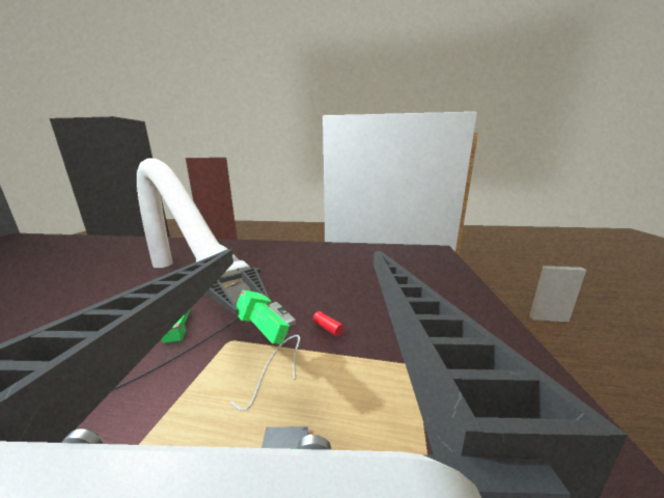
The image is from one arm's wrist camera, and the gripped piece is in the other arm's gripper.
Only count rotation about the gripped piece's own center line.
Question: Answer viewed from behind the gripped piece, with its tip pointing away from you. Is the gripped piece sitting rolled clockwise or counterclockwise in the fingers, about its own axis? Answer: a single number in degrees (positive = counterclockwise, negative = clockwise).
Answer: 29

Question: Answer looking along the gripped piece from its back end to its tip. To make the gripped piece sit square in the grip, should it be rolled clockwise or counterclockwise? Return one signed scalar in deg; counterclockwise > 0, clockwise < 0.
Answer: -29
